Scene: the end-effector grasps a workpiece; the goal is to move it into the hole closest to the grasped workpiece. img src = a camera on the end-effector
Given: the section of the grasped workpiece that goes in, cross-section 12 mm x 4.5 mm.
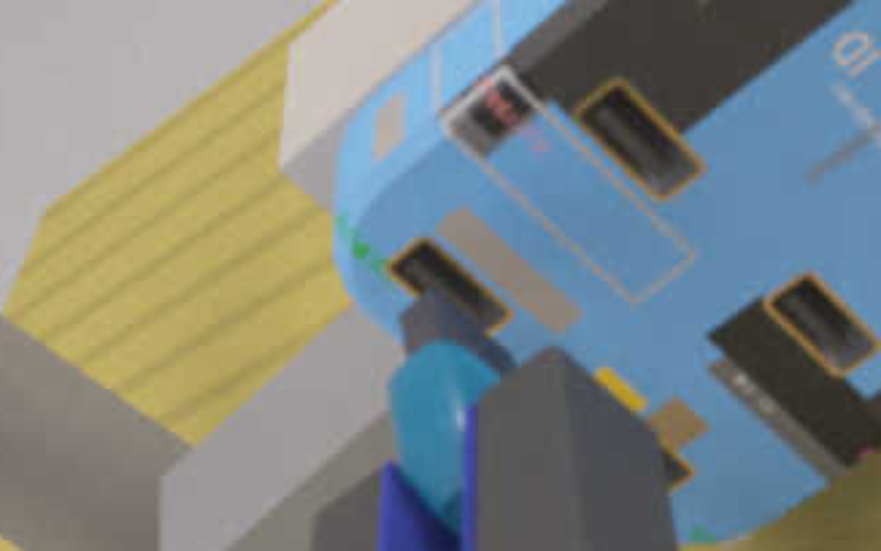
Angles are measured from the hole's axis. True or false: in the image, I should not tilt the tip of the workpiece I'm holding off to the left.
True
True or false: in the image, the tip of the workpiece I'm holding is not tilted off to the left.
False
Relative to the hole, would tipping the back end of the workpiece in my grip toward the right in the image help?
No
